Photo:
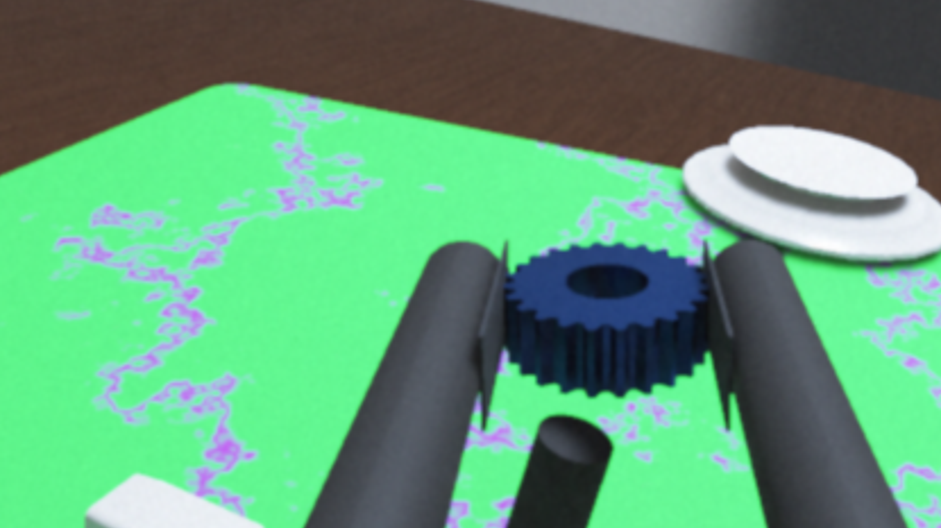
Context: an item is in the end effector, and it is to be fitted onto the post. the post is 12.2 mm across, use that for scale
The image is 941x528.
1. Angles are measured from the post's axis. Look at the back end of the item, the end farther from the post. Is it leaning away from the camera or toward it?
Toward it
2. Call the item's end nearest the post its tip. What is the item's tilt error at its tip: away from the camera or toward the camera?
The tip is off by 4° away from the camera.
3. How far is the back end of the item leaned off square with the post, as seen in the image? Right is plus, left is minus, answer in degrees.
-17°
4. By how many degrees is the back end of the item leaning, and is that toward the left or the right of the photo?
17°, toward the left.
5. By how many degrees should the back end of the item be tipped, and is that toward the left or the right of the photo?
17°, toward the right.
